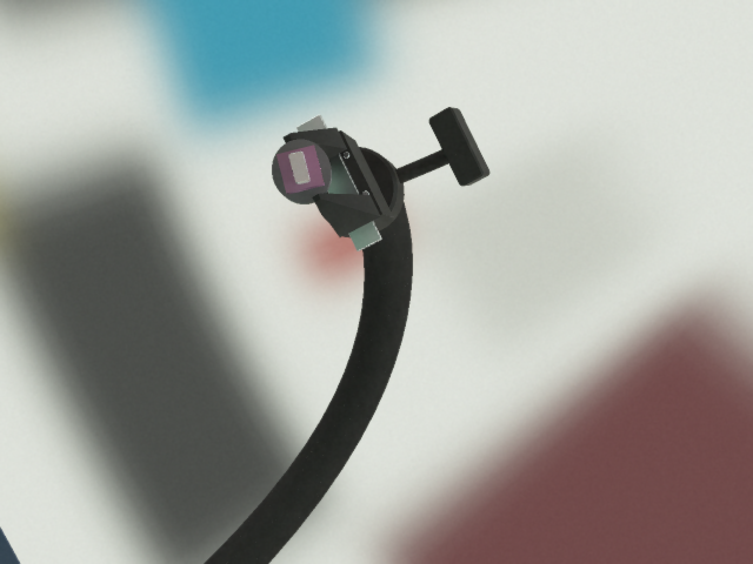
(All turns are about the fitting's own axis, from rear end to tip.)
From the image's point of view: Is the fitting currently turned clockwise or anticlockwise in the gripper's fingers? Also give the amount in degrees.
Clockwise, 12°

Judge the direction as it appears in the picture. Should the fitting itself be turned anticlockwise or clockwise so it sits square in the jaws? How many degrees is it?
Anticlockwise, 12°
